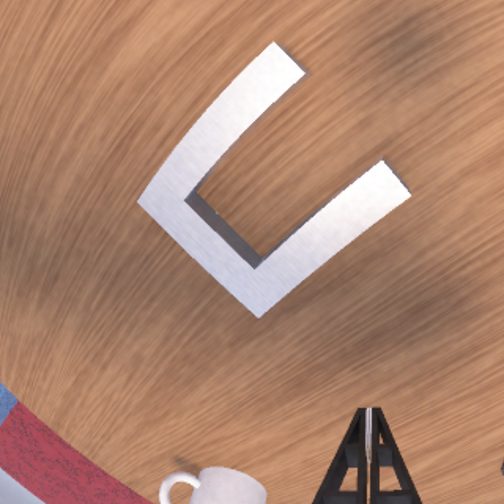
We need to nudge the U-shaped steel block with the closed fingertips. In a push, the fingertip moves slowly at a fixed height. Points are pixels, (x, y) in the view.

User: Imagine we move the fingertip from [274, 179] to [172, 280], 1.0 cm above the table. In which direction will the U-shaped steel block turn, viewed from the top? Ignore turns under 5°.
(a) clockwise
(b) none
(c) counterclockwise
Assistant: b
